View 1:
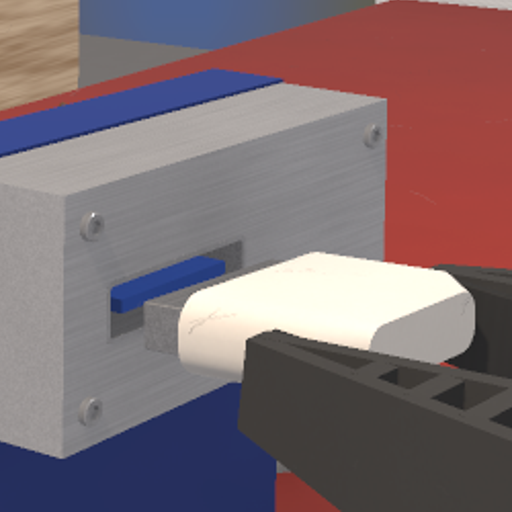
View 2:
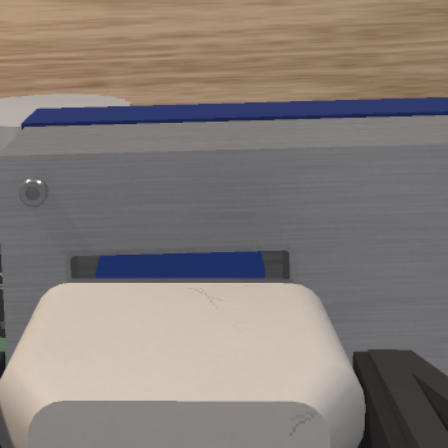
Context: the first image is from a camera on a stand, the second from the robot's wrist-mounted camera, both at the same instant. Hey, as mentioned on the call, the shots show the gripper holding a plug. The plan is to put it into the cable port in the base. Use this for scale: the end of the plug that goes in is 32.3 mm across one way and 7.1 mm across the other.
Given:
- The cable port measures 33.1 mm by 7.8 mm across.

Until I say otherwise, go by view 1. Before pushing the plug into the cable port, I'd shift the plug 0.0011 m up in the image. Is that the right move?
Not yet. Swing the plug's back end 2 degrees down in the image, pivoting on its leading end. Then make that move, and guide it straight in.
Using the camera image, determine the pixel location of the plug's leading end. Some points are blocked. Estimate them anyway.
[209, 302]
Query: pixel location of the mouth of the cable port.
[179, 287]
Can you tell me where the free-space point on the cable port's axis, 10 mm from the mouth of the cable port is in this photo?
[232, 299]
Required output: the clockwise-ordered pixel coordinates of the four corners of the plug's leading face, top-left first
[142, 301], [271, 258], [271, 302], [143, 349]
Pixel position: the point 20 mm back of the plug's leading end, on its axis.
[320, 321]
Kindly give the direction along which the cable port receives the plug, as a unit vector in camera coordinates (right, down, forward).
[-0.83, -0.08, 0.55]
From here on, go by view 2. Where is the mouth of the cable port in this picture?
[180, 278]
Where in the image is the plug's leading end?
[180, 301]
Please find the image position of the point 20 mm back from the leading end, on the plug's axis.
[179, 364]
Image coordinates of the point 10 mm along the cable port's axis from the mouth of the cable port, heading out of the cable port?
[180, 306]
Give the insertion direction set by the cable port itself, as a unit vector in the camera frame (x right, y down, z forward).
[0.00, -0.11, 0.99]
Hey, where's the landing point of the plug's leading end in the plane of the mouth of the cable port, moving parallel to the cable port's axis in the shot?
[180, 285]
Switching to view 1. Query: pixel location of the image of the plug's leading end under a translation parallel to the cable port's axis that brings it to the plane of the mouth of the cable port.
[178, 295]
